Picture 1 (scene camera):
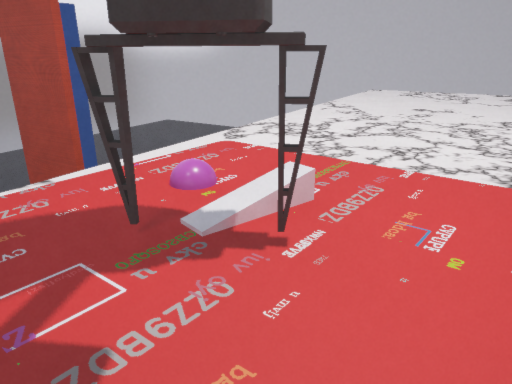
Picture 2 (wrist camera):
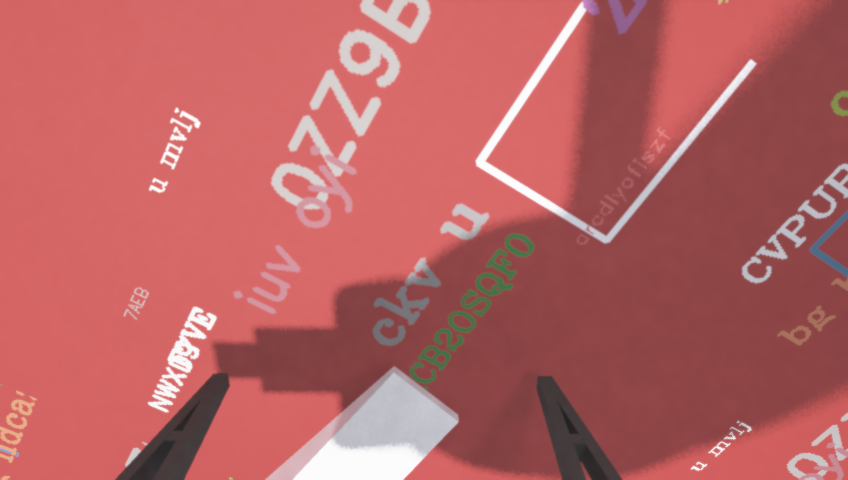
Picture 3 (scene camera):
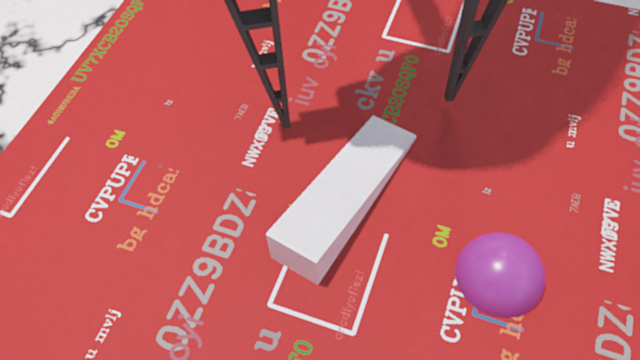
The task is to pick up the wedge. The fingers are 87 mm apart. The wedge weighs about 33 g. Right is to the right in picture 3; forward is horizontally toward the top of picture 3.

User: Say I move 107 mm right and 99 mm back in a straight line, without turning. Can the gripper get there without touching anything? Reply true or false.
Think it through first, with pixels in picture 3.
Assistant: Path of the gripper's tip: [368, 111] to [615, 277]
Height above the table: 7 mm to 7 mm
After 33 mm, a finger hits the wedge at [336, 156].
Answer: false
